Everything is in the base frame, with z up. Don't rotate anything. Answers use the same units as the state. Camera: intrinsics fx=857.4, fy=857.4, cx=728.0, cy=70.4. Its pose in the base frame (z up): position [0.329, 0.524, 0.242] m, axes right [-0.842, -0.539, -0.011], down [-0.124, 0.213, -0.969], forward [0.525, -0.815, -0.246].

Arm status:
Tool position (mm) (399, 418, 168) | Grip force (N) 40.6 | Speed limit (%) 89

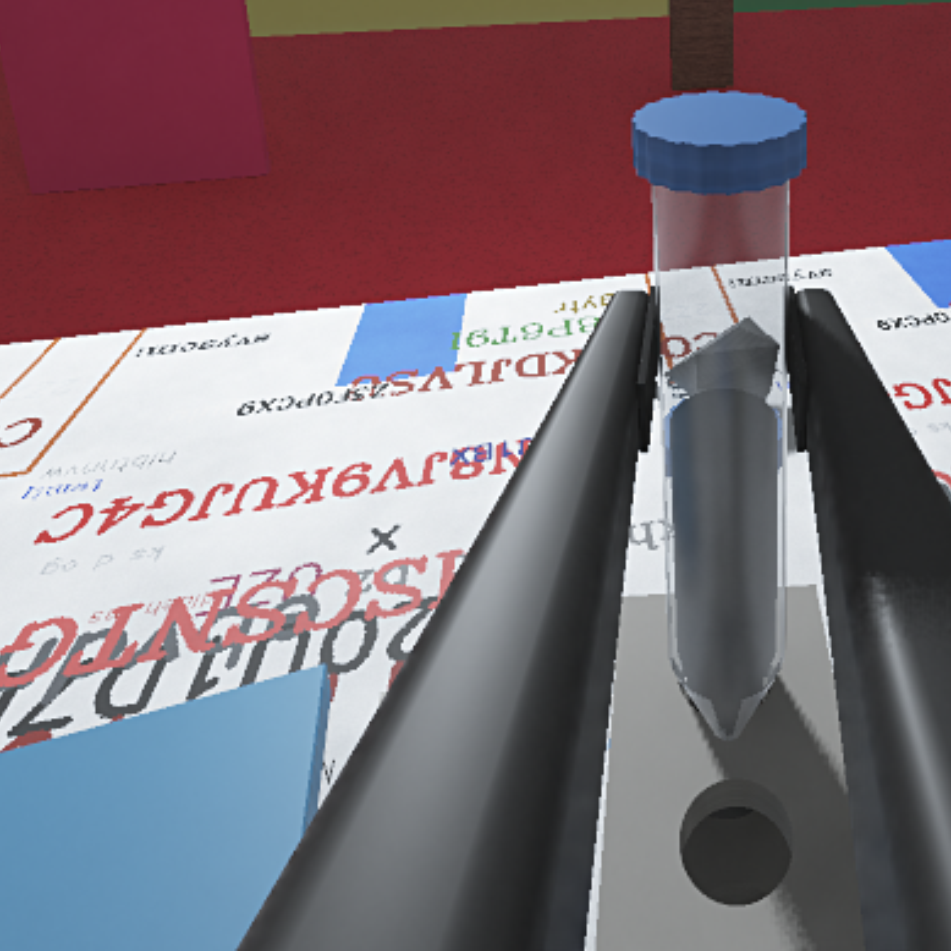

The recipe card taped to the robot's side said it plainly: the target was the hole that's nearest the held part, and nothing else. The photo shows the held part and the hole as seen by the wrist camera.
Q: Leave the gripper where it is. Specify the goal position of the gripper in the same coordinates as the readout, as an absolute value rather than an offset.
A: (399, 418, 168)

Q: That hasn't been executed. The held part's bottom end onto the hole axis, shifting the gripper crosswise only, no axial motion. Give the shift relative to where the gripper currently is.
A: (-1, -1, 0)
